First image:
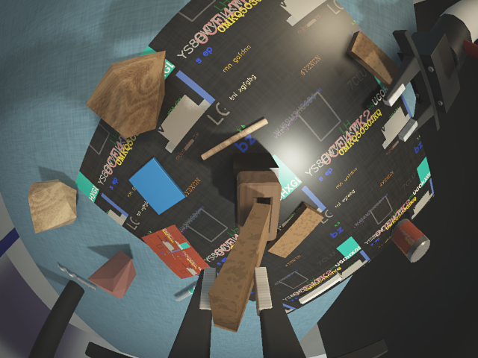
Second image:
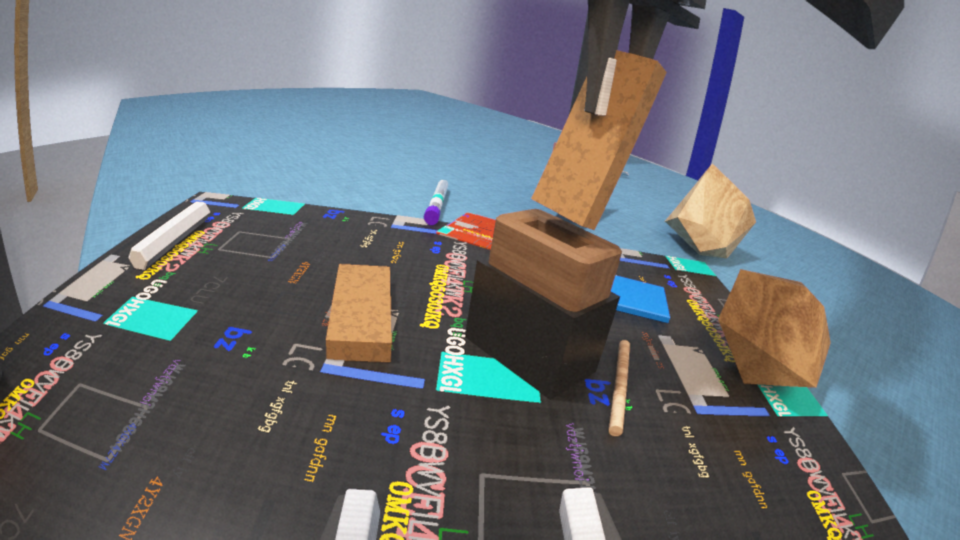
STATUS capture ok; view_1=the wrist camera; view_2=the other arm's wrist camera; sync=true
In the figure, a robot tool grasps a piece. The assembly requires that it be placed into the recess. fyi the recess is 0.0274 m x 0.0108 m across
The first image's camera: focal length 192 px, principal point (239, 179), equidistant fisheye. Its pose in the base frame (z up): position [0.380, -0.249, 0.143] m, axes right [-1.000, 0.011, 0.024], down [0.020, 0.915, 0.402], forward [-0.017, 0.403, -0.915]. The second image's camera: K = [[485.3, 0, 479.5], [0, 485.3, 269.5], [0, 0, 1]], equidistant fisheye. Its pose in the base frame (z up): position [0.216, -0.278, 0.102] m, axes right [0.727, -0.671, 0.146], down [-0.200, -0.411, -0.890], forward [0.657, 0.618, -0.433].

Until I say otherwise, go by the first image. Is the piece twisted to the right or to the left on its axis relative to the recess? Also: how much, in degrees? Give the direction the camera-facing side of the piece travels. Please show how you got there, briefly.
Across its tip, its midline runs from (253, 220) to (269, 223)
Matched to the recess, that would run from (253, 221) to (269, 223)
So it's rolled about 1° to the right
=> 1° right
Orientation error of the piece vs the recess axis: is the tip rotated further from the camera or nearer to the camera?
Further
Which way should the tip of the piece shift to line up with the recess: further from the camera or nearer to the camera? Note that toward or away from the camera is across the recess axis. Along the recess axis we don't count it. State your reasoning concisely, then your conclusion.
The first image: tip at (261, 222), recess at (261, 216)
The second image: tip at (562, 214), recess at (555, 231)
Let g be the gap along the axis, d the offset away from the first image's camera, and s the offset to the right in the first image
s ≈ -0.8 mm
In the first image it looks 3.5 mm out along the axis: 0.58 g + 0.81 d = 3.5
In the second image it looks 6.9 mm out along the axis: 0.94 g + 0.13 d - 0.31 s = 6.9
Solving: g = 7.2 mm, d = -0.8 mm
=> Further
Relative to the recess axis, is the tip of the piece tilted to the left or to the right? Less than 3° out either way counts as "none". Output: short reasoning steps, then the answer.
Tip at (261, 222)
50 mm back along its center line: (238, 282)
If it were straight, that would be at (274, 288)
The difference has a component of 34.1 px to the left
At about 2.34 px/mm, that's 34.1 / 2.34 = 14.6 mm
Its rear end leans asin(14.6 / 50) = 17° that way, so its tip points to the right
=> Right
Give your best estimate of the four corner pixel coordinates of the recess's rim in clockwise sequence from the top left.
(254, 198), (271, 198), (268, 231), (253, 232)
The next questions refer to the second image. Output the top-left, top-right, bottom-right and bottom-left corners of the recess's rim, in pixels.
(521, 220), (538, 217), (591, 242), (575, 246)
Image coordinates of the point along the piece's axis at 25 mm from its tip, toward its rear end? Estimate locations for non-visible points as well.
(589, 155)
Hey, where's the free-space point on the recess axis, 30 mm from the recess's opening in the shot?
(571, 157)
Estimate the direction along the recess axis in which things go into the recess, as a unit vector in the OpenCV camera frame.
[-0.15, 0.89, 0.43]
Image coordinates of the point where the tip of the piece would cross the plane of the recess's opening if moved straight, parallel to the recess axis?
(558, 231)
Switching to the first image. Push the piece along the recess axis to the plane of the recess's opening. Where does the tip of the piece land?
(260, 215)
